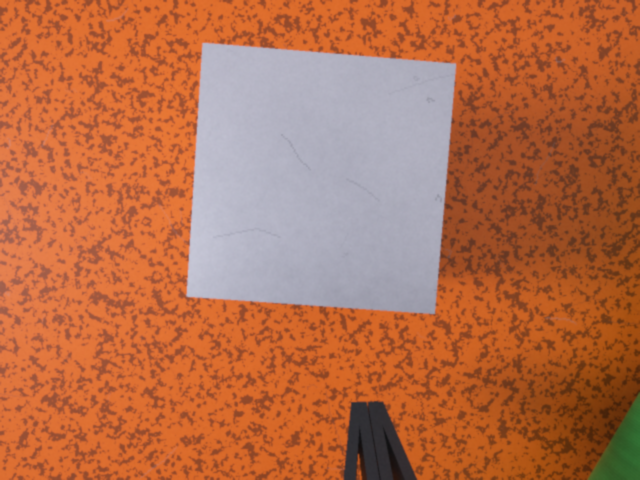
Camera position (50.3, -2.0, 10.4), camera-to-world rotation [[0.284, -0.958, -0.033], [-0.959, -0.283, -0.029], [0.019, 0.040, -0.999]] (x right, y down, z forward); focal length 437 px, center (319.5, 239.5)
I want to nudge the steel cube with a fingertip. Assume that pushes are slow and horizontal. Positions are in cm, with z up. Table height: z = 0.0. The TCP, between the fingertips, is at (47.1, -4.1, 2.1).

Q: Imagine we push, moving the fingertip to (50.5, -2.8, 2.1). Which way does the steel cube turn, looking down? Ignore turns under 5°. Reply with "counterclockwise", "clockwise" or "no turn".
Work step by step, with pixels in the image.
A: The push goes from (366, 413) to (352, 225).
In the image, it goes mostly up.
The center of mass is at (318, 190).
The push's line passes right of the center of mass.
Pushing up, right of the center of mass, turns it counterclockwise.
Answer: counterclockwise
